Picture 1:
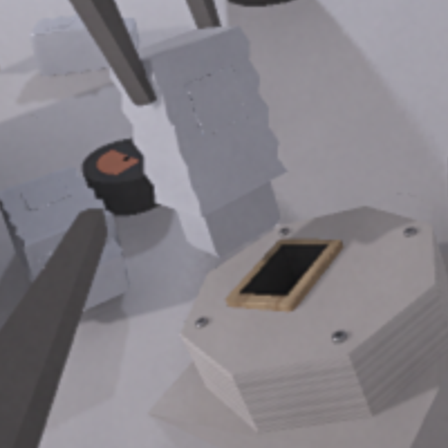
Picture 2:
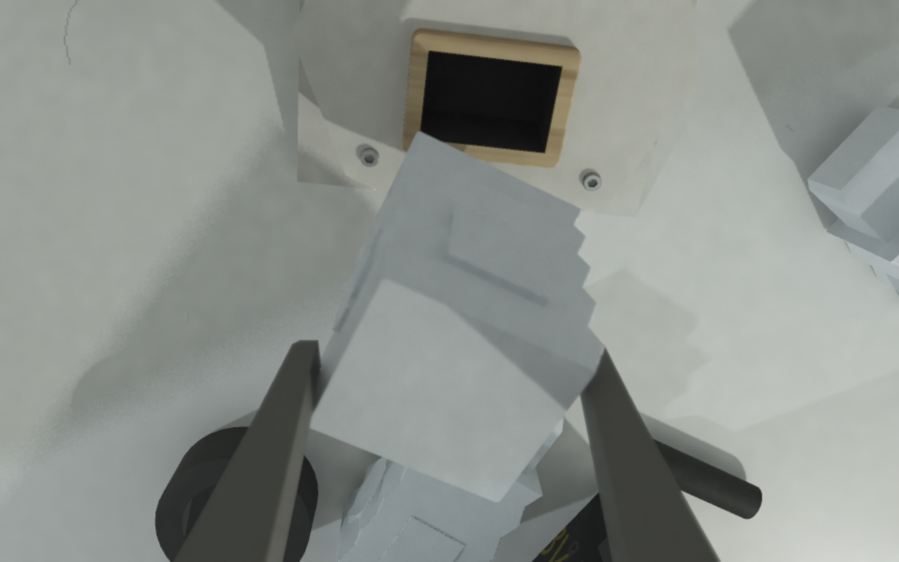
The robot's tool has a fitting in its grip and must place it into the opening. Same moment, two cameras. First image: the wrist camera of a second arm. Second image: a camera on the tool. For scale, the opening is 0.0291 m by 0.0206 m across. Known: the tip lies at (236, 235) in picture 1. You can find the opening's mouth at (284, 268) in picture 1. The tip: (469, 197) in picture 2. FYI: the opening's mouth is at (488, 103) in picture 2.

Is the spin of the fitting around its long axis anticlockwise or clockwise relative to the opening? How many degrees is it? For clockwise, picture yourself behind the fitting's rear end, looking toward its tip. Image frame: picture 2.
Clockwise, 19 degrees
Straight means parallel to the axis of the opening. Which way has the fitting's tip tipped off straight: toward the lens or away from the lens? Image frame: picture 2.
Away from the lens, by 3°.
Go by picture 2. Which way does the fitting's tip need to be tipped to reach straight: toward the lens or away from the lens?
Toward the lens, by 3°.
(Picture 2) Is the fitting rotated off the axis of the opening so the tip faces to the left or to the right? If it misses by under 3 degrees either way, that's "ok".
Right
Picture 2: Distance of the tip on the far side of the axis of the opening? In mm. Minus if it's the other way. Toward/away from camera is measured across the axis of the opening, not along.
17
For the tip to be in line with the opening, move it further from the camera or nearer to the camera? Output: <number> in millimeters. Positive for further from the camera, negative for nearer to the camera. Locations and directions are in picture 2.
-17
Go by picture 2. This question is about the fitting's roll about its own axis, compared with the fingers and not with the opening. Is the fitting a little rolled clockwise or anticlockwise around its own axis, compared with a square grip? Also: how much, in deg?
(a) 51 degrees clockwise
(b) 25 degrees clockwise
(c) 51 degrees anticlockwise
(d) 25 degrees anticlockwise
b
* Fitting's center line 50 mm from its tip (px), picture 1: (192, 101)
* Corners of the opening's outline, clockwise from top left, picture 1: (281, 244), (329, 244), (286, 297), (237, 293)
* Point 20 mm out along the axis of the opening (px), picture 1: (263, 218)
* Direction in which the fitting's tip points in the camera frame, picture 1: [0.26, 0.91, 0.31]
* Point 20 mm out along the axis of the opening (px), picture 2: (493, 140)
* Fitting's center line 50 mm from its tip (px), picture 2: (454, 324)
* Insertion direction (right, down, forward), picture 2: [0.00, -0.55, 0.83]
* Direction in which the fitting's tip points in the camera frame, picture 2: [0.07, -0.51, 0.85]
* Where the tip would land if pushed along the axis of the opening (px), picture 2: (468, 173)
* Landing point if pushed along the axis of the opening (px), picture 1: (248, 263)
